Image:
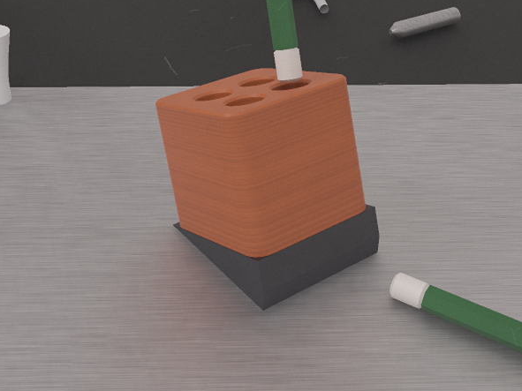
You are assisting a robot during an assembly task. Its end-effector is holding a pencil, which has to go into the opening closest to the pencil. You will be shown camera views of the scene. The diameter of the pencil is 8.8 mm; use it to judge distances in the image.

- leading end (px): (290, 80)
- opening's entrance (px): (289, 84)
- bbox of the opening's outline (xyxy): [270, 79, 309, 89]
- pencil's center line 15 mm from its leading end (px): (284, 38)
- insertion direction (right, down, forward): [0.18, 0.96, 0.20]
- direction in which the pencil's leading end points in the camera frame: [0.15, 0.98, 0.16]
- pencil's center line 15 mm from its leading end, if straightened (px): (283, 38)
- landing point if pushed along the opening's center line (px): (291, 83)
